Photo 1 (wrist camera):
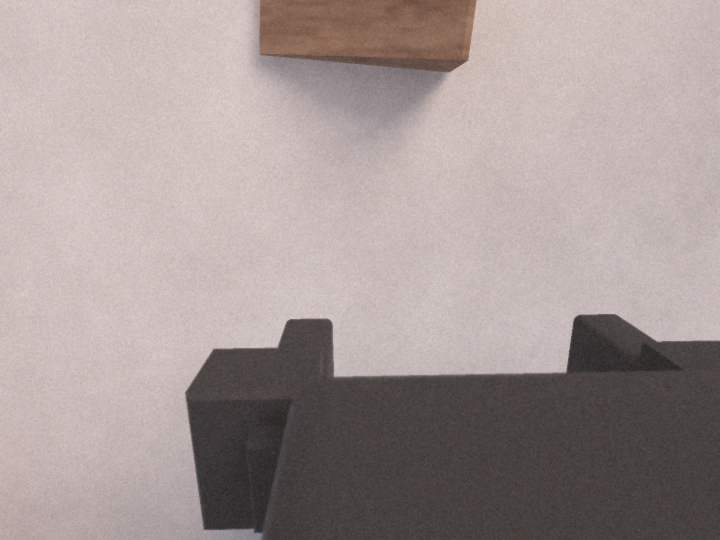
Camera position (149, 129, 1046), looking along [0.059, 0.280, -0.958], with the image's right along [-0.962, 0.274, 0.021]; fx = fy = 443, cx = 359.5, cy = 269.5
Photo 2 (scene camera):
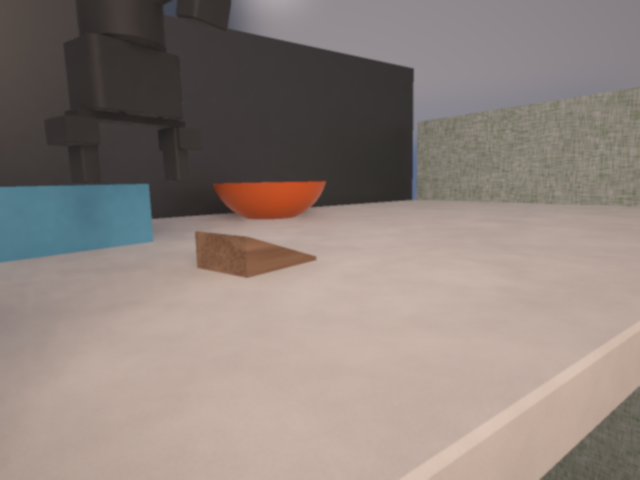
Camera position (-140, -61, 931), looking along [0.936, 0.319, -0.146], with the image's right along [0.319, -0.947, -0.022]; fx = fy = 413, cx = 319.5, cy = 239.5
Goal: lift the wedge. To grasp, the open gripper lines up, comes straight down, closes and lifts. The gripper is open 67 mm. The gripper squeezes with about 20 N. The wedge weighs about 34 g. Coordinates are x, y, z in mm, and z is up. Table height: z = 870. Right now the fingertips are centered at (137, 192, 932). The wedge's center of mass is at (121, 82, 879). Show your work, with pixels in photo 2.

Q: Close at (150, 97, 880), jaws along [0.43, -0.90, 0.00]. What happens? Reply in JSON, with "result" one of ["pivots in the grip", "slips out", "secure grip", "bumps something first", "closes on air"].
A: Open fingertips: (206, 247) and (291, 243)
Their height above the table: 10 mm
Way in: clear.
The fingers overlap it by 7 mm from their tips.
They meet a corner or a slope.
That's too steep for friction to hold.
Answer: {"result": "slips out"}
